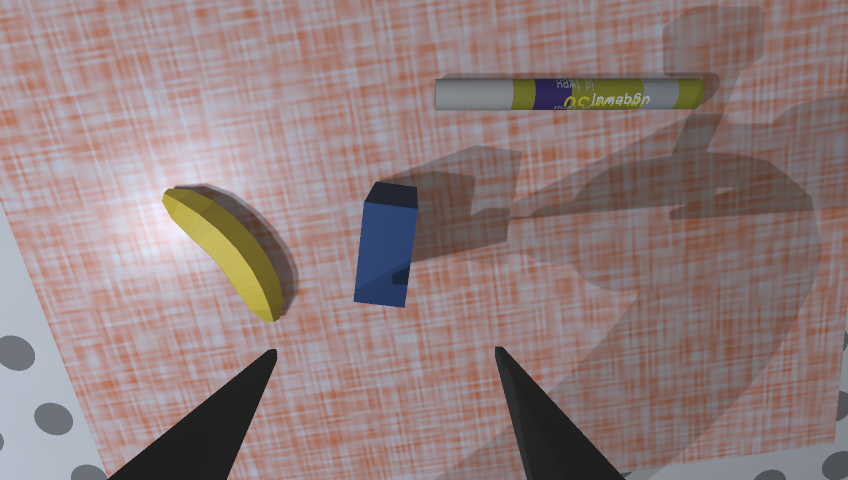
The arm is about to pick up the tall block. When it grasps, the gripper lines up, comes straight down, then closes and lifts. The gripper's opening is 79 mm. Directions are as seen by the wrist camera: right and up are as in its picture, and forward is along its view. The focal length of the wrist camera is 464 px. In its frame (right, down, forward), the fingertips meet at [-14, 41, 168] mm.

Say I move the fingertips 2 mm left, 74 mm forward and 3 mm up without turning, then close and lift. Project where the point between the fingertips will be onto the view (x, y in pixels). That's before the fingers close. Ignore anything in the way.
[394, 312]

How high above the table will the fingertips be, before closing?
41 mm

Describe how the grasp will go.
The fingers miss it, and close on air.

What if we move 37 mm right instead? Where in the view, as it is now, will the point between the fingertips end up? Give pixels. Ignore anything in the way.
[487, 352]
